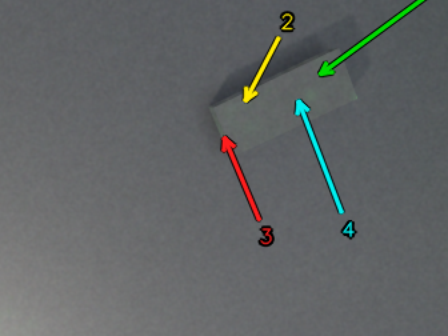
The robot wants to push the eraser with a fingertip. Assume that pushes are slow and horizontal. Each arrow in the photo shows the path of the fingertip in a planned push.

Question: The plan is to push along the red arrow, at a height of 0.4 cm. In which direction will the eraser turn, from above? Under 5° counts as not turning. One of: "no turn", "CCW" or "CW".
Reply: CW
